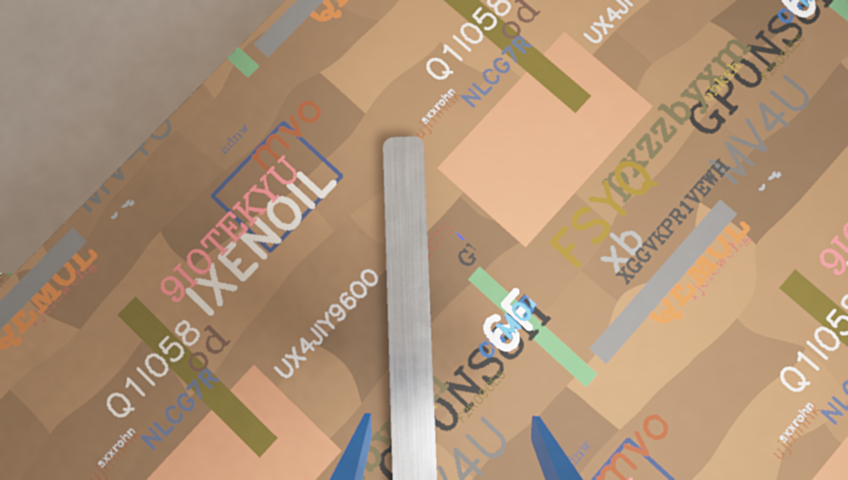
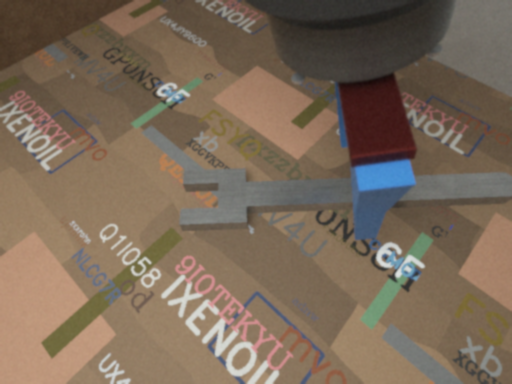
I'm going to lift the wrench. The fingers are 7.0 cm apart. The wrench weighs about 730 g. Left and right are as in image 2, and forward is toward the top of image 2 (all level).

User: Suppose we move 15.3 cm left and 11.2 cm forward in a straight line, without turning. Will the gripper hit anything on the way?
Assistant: No.
